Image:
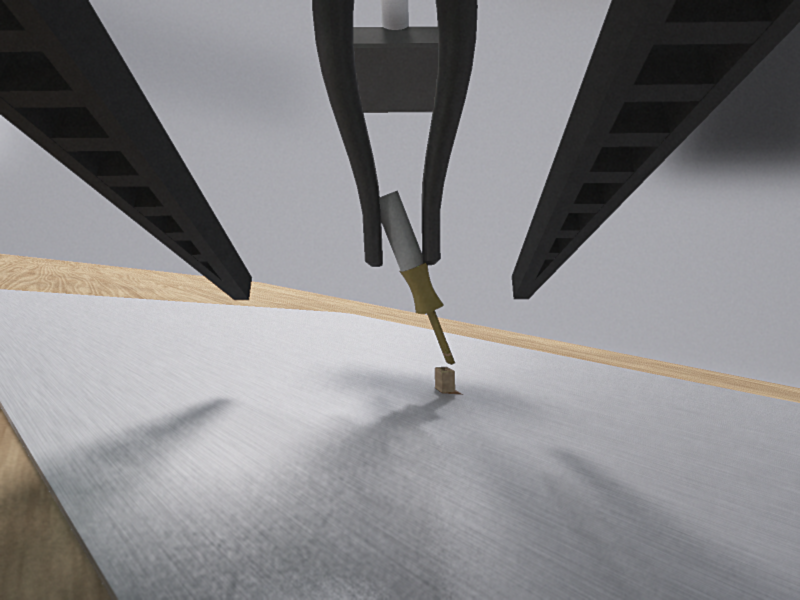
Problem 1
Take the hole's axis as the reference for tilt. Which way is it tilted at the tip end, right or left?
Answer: right
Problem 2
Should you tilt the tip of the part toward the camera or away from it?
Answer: toward
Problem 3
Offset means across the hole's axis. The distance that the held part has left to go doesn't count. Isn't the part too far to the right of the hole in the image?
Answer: Yes
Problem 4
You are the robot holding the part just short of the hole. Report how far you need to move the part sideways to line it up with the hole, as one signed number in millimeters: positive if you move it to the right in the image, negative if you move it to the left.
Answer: -2.3 mm
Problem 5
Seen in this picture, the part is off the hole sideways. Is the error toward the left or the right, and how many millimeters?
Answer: Toward the right, 2.3 mm
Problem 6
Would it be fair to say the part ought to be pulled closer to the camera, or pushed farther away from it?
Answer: pulled
